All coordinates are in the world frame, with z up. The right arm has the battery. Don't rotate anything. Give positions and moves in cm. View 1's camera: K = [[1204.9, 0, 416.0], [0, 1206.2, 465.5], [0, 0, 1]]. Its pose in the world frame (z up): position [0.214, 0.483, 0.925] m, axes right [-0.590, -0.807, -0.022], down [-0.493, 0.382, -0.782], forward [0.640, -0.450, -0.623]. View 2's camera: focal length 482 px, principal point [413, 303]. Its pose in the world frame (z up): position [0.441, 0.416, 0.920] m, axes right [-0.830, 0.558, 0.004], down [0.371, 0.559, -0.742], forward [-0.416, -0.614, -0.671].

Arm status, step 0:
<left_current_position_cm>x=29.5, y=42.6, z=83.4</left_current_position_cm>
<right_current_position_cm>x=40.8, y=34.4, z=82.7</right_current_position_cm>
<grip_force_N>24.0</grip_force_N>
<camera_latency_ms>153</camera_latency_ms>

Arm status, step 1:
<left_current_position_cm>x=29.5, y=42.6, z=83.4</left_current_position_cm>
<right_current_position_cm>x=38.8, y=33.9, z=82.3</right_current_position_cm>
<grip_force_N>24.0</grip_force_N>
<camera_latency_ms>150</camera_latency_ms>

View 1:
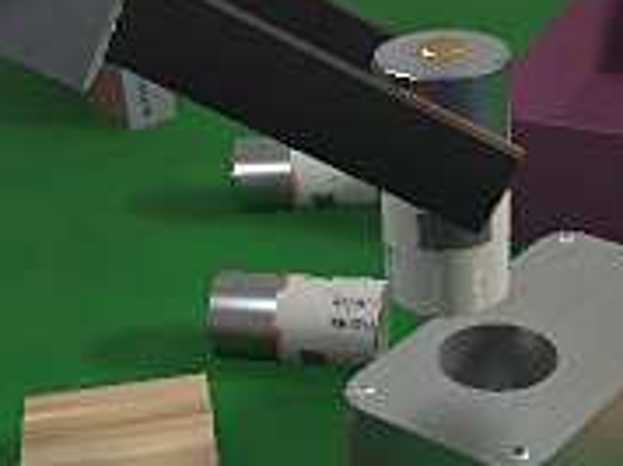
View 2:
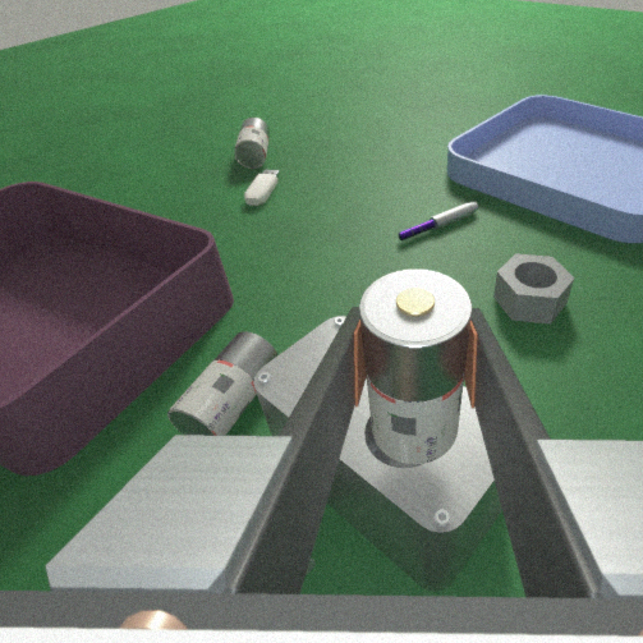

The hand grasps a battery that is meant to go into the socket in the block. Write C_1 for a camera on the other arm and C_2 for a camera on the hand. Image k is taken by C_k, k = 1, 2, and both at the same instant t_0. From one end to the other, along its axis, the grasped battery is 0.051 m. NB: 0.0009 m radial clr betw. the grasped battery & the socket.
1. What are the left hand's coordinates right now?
x=29.5, y=42.6, z=83.4
